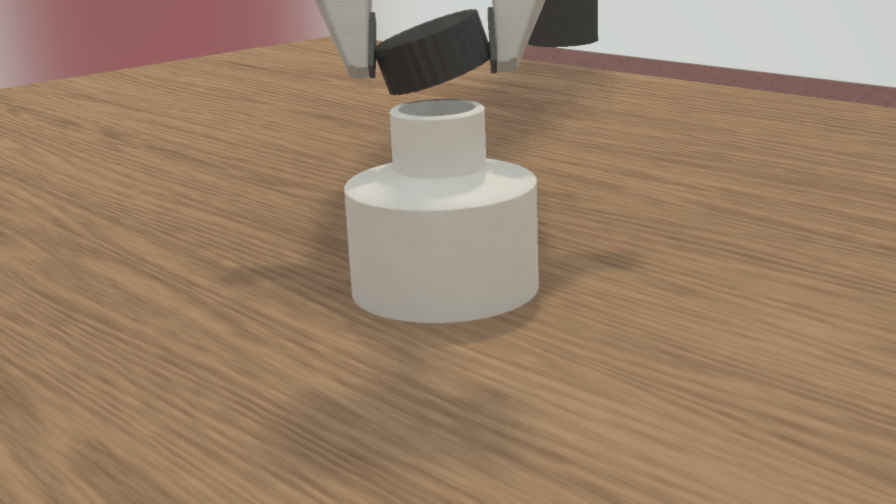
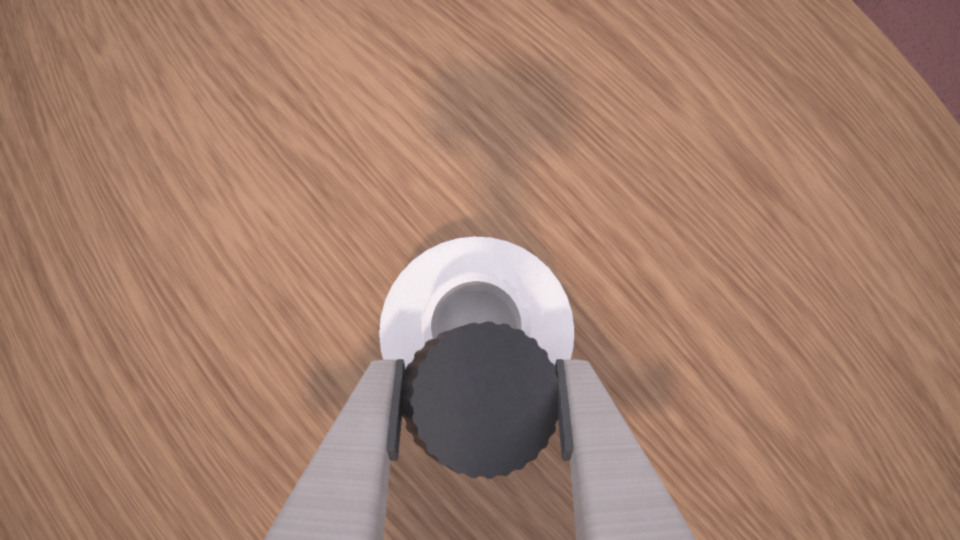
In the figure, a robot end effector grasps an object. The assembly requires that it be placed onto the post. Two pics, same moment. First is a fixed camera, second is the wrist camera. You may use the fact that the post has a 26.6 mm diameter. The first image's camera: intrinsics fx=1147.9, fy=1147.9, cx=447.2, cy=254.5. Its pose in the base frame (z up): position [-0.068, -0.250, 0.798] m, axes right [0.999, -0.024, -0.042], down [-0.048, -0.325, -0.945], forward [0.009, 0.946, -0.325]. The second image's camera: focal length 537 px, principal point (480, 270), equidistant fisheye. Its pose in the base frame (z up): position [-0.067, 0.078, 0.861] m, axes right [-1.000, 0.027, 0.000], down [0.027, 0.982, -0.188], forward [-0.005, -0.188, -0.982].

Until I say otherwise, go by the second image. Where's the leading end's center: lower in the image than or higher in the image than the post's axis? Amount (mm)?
lower, 16.9 mm
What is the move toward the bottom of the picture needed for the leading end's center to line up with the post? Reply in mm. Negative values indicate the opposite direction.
-16.9
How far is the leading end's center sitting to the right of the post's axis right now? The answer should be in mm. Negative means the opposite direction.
-1.3
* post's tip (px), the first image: (436, 108)
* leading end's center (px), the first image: (441, 73)
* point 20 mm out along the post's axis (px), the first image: (433, 36)
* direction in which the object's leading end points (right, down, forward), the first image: [0.35, 0.89, 0.31]
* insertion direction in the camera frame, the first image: [0.04, 0.94, 0.33]
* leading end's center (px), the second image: (470, 397)
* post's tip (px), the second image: (476, 325)
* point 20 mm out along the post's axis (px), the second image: (475, 317)
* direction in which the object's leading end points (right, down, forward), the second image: [-0.31, 0.18, 0.93]
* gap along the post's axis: 6.6 mm
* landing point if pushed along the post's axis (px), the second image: (470, 396)
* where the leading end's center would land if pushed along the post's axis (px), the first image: (441, 96)
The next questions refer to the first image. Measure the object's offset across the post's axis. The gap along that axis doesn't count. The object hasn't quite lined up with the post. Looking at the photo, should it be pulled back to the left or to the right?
It should be pulled back to the left.
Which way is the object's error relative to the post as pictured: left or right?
Right
